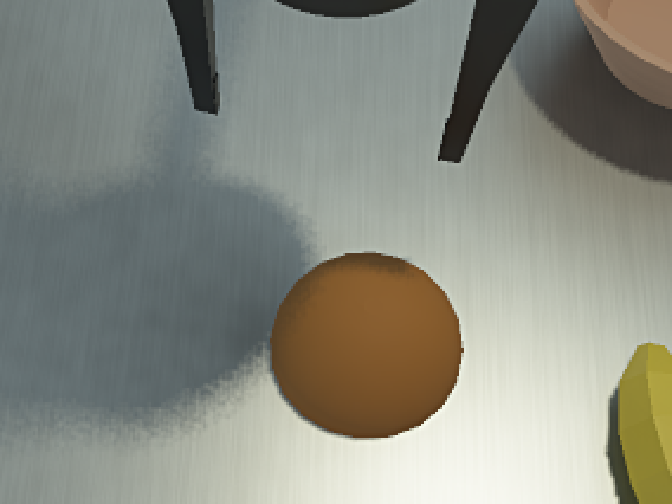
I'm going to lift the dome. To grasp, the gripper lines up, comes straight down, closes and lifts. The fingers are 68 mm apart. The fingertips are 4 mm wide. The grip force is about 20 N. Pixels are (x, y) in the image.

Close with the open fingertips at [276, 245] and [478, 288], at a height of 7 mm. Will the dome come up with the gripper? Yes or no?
No
